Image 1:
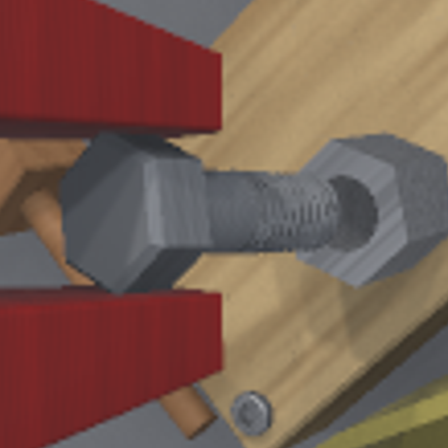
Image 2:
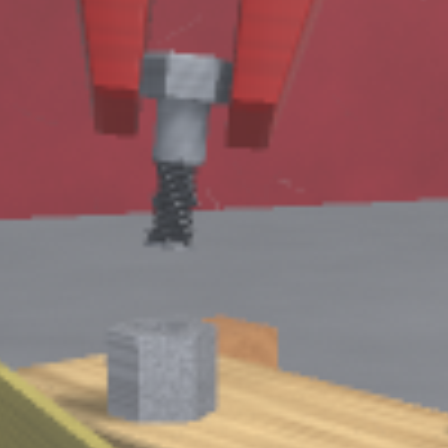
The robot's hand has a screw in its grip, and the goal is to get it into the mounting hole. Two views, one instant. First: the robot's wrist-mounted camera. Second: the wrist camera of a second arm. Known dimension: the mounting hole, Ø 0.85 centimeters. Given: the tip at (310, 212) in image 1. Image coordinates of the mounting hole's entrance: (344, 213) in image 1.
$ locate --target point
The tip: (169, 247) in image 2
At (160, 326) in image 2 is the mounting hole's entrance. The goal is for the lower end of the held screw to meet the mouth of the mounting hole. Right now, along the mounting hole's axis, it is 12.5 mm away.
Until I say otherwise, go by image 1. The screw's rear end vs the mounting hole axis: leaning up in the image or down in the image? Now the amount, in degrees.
Up, 7.7°

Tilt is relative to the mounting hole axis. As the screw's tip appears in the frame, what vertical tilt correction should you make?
Tip tilted up

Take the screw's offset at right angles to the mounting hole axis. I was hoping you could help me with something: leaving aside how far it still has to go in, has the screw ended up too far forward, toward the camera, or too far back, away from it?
forward

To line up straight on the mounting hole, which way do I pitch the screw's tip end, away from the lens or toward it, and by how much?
Away from the lens, 5.9°

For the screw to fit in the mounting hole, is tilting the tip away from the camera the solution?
Yes
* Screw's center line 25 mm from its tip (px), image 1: (129, 212)
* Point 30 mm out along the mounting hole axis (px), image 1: (181, 253)
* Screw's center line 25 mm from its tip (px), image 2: (186, 78)
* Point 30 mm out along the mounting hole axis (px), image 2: (157, 127)
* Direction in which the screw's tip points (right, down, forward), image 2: [-0.10, 0.99, 0.04]
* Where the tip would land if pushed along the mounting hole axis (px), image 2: (171, 330)
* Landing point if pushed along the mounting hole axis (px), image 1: (369, 198)

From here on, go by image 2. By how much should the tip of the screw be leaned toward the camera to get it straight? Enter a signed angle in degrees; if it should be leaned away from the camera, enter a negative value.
-7.1°

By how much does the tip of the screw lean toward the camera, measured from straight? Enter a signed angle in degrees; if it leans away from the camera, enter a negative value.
7.1°
